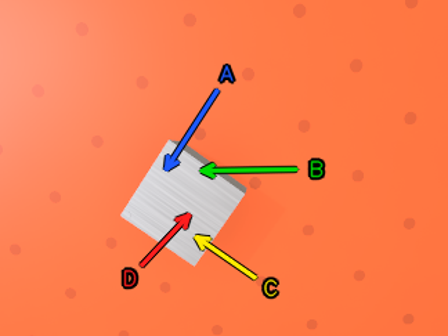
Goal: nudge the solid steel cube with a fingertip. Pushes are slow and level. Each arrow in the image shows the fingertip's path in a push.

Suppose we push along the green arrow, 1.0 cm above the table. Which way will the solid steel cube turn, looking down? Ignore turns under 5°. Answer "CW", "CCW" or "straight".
CCW
